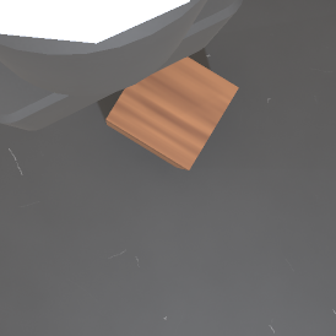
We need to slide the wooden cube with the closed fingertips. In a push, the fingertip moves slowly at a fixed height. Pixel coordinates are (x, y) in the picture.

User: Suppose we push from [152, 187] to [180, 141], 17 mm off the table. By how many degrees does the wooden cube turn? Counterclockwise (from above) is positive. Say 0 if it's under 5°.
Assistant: 21
